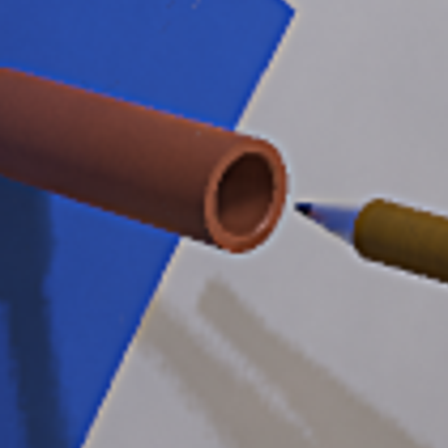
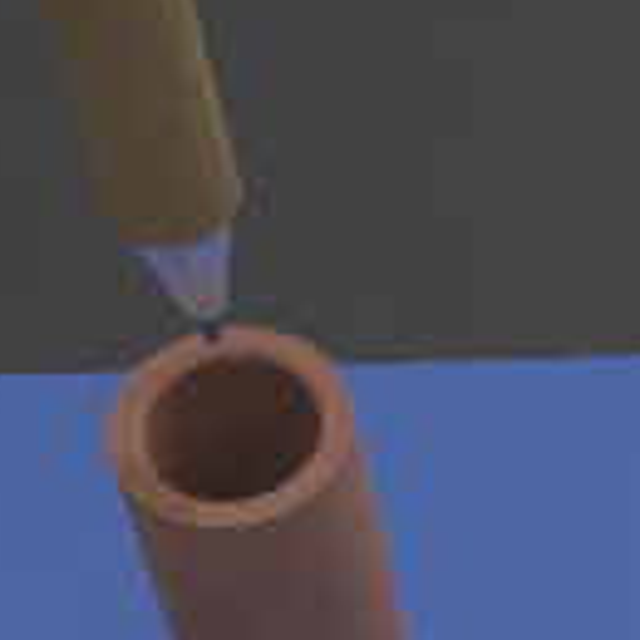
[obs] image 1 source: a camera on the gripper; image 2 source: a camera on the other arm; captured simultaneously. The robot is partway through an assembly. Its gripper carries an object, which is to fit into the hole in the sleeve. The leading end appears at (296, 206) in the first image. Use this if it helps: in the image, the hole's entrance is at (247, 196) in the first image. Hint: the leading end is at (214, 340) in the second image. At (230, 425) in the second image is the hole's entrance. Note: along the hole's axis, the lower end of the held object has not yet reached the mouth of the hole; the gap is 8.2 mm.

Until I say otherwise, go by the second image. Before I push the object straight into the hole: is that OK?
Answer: Yes. It's lined up and straight, so guide it straight in.
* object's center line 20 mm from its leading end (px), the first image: (420, 242)
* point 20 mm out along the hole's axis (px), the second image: (166, 205)
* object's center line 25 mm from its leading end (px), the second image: (128, 39)
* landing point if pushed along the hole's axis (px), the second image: (239, 427)
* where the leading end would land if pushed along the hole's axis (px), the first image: (249, 192)
